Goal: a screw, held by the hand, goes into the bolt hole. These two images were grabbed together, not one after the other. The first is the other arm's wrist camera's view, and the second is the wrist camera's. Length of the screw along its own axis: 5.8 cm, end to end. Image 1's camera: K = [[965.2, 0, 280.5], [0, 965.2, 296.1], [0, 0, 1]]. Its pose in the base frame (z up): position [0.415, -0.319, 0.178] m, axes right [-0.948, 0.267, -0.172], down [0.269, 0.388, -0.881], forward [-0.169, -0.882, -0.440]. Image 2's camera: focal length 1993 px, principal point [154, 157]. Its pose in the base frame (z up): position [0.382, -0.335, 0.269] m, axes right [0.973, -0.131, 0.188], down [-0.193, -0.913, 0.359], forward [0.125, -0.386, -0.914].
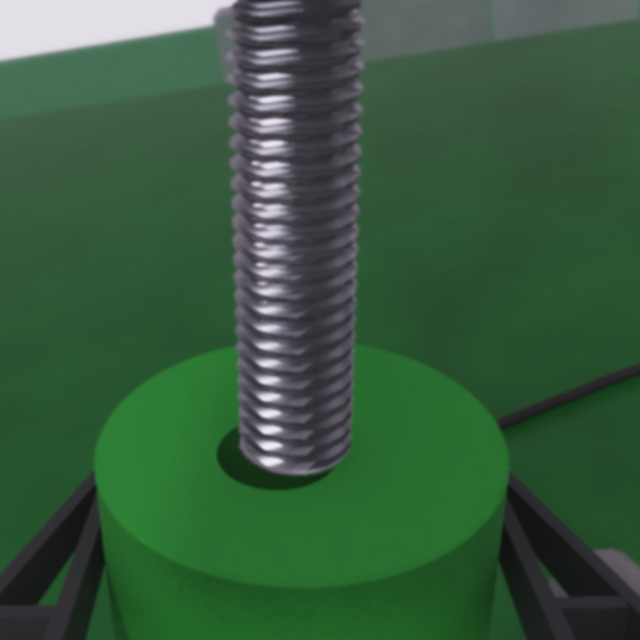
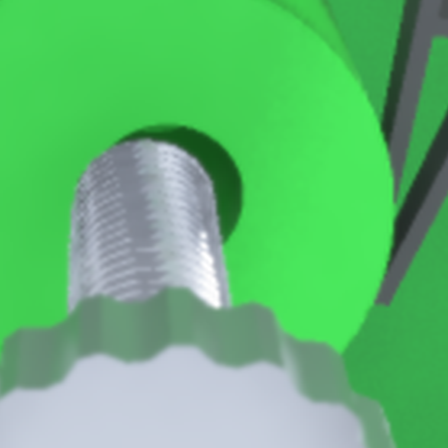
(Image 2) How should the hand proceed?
Shift the screw 2.0 mm to the right. Then push it straight in.
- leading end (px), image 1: [295, 445]
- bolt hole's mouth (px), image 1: [277, 451]
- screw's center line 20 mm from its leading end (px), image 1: [295, 273]
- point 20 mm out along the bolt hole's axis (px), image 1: [276, 279]
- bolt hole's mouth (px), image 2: [166, 197]
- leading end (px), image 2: [143, 203]
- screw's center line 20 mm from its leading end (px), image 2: [148, 302]
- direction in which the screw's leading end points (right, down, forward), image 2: [-0.03, -0.34, 0.94]
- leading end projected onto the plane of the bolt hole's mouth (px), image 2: [142, 202]
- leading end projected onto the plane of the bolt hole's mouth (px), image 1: [295, 447]

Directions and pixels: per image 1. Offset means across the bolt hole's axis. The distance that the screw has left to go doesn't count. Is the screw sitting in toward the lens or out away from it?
out

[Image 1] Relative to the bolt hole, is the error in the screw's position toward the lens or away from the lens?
Away from the lens
